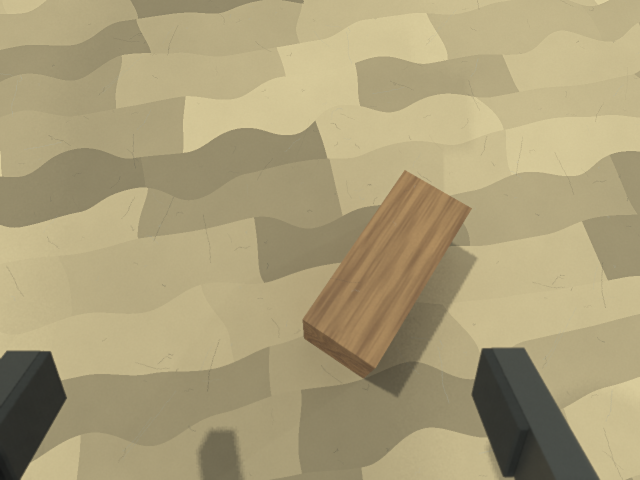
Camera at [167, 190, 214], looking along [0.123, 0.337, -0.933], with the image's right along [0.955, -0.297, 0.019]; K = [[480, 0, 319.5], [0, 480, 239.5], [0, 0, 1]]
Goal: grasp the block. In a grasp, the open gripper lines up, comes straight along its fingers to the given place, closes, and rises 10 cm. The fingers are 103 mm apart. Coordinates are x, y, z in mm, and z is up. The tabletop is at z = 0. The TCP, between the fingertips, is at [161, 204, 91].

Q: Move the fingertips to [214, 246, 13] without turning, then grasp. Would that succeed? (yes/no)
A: yes
